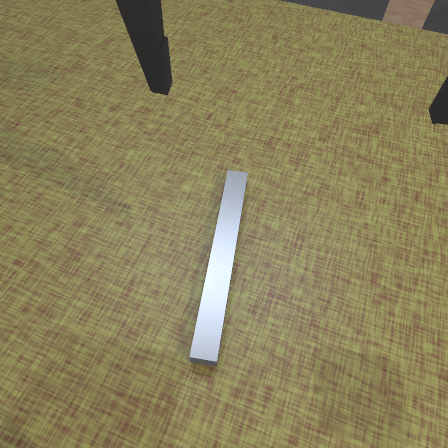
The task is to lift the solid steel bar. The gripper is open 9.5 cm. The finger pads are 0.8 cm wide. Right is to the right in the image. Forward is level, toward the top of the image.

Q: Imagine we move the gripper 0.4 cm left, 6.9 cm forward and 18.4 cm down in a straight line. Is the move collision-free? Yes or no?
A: Yes
